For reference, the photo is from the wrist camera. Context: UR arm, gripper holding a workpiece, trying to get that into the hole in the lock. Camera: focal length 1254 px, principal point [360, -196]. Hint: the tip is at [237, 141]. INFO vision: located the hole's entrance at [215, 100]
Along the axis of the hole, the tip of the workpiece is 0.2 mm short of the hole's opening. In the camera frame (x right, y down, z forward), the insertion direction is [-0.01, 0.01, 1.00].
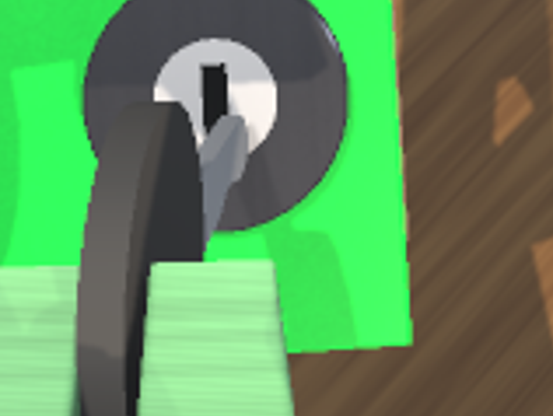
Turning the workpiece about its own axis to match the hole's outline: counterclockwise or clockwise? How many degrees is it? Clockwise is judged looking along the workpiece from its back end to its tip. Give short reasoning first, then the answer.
Across its tip, its midline runs from [227, 141] to [247, 141]
Matched to the hole, that would run from [227, 142] to [247, 141]
So it's rolled about 2° clockwise
Final answer: counterclockwise, 2 deg

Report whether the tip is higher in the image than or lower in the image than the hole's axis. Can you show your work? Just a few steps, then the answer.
Tip at [237, 141], hole at [215, 100]
Gap along the axis ≈ 0.2 mm
Pushed straight in, it lands at [238, 141]
Its miss has a component of 40.3 px down in the image
Scale that way ≈ 9.31 px/mm
Offset = 40.3 / 9.31 = 4.3 mm
Final answer: lower

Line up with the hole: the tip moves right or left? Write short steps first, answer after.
Tip at [237, 141], hole at [215, 100]
Gap along the axis ≈ 0.2 mm
Pushed straight in, it lands at [238, 141]
Its miss has a component of 22.8 px right
Scale that way ≈ 9.32 px/mm
Offset = 22.8 / 9.32 = 2.4 mm
Final answer: left
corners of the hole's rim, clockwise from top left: [200, 64], [226, 63], [230, 136], [204, 138]
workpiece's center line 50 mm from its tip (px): [117, 340]
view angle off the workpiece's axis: 18 deg
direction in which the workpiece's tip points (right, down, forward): [0.07, 0.00, 1.00]
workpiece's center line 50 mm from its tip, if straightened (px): [176, 335]
